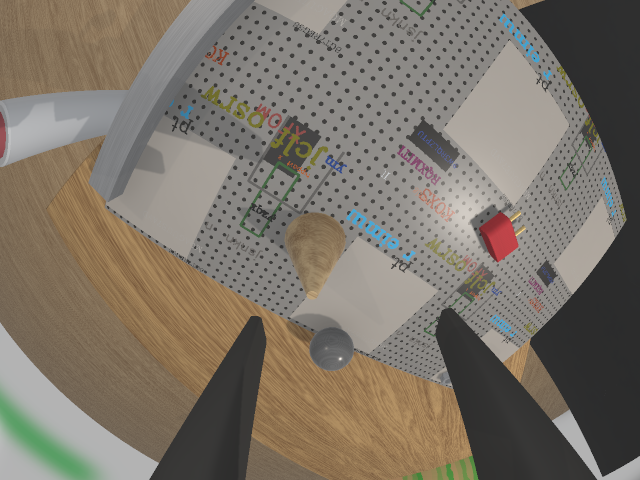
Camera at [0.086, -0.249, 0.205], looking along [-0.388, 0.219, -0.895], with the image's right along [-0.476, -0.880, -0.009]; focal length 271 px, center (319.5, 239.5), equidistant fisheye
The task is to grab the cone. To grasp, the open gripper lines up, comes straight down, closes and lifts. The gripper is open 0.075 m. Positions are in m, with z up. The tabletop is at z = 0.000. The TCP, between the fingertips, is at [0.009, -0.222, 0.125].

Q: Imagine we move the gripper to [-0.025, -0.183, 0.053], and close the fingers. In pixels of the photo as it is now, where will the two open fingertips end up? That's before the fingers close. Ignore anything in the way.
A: [263, 304] and [365, 302]

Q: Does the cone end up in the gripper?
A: No

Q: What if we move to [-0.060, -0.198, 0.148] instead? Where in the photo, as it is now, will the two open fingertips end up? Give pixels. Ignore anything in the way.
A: [297, 442] and [429, 432]

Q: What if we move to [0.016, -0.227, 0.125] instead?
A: [263, 314] and [444, 306]
